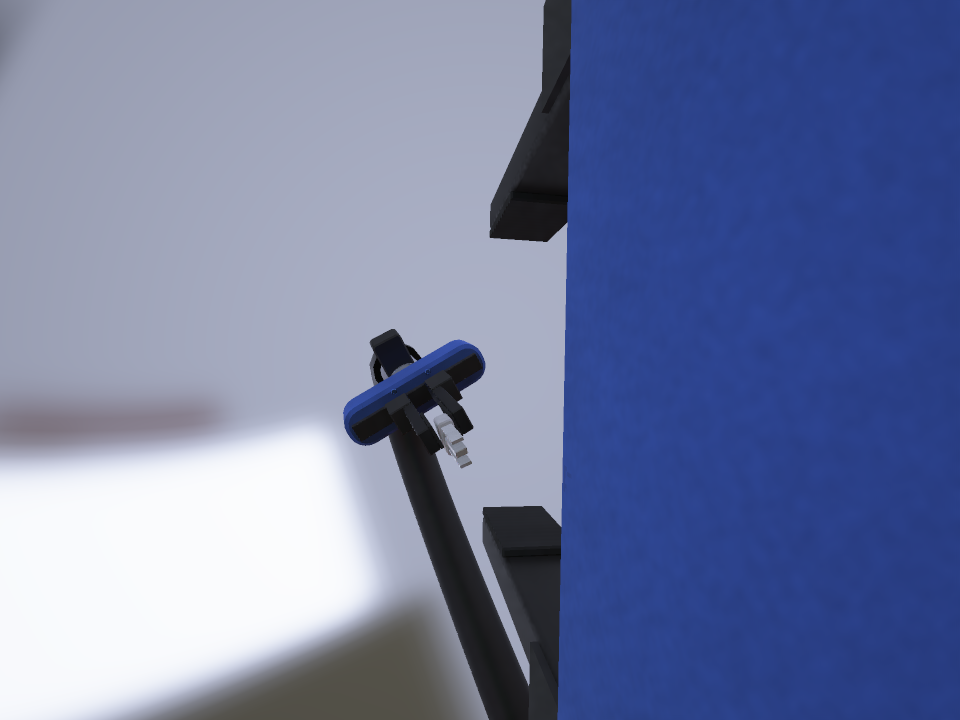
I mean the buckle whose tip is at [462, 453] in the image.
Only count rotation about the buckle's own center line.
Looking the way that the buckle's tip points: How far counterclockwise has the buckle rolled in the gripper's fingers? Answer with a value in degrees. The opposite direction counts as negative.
9
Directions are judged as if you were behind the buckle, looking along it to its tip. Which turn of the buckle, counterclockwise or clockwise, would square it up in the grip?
clockwise
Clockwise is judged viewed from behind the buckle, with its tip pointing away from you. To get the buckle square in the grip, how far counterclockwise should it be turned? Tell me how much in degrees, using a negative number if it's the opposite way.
-9
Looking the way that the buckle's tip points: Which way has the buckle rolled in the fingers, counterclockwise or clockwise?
counterclockwise
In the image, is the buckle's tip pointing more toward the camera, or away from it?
toward
